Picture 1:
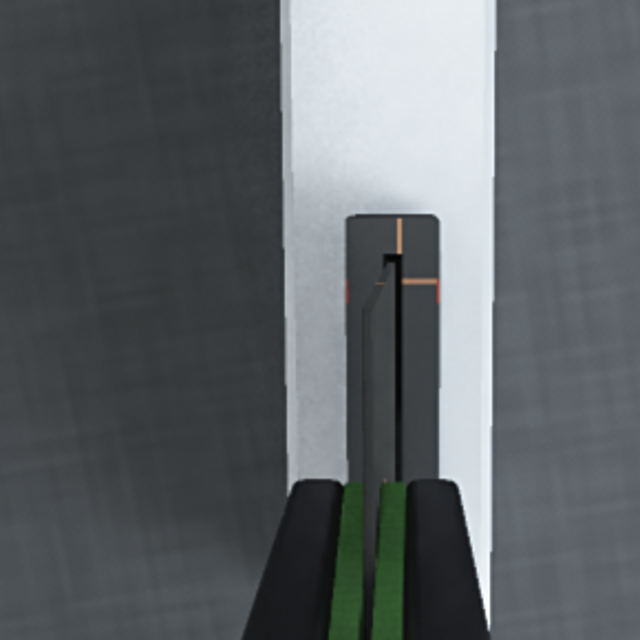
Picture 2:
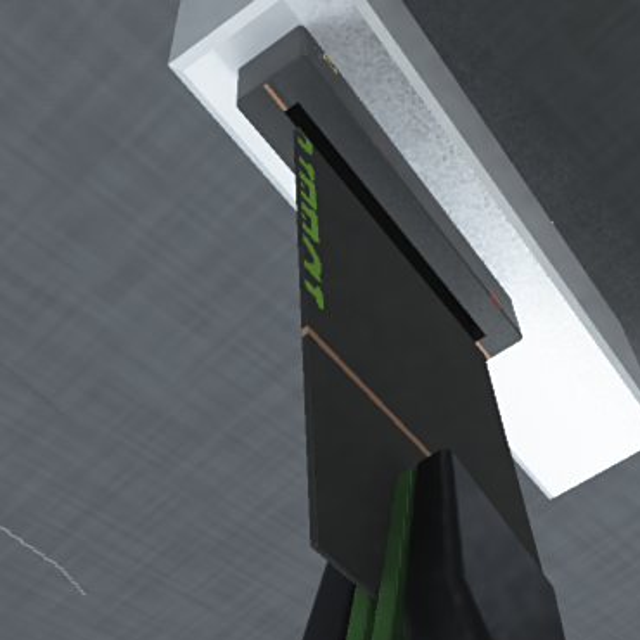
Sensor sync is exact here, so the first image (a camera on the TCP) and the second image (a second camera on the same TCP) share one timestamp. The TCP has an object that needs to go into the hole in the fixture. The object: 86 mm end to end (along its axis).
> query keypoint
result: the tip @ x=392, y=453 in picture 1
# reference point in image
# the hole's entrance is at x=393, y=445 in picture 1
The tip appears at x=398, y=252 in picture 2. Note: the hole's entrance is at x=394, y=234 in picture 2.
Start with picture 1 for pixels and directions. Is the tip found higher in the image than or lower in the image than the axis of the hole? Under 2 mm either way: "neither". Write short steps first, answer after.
Tip at x=392, y=453, hole at x=393, y=445
Gap along the axis ≈ 6.1 mm
Pushed straight in, it lands at x=392, y=445
Its miss has a component of 0.2 px down in the image
Scale that way ≈ 6.72 px/mm
Offset = 0.2 / 6.72 = 0.0 mm
So: neither

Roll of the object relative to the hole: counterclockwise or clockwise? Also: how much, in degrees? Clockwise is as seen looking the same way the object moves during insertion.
0°
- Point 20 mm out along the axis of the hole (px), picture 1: x=390, y=472
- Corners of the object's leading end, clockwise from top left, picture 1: x=388, y=272, x=394, y=272, x=395, y=627, x=389, y=627
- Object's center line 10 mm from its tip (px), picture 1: x=390, y=467
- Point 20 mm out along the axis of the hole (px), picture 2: x=406, y=298
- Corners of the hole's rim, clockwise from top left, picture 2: x=283, y=111, x=298, y=101, x=486, y=335, x=474, y=343
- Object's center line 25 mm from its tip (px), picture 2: x=413, y=339
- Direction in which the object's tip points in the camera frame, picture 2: [-0.16, -0.64, 0.76]
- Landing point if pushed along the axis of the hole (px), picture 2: x=394, y=234

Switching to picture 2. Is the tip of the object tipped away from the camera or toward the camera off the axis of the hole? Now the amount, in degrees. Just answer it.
0°
